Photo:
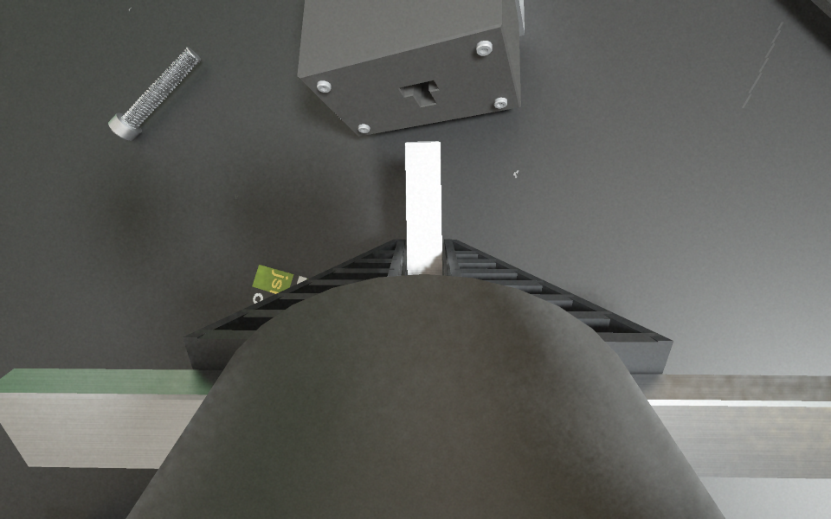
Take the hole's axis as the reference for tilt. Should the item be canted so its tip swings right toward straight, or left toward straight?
Right
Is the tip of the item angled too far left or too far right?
Too far left
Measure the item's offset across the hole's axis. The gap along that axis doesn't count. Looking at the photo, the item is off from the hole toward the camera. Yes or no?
Yes
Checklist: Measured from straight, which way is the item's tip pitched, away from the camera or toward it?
The tip is pitched 11.8° toward the camera.
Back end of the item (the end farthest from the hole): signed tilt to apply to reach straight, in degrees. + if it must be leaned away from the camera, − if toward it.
-11.8°
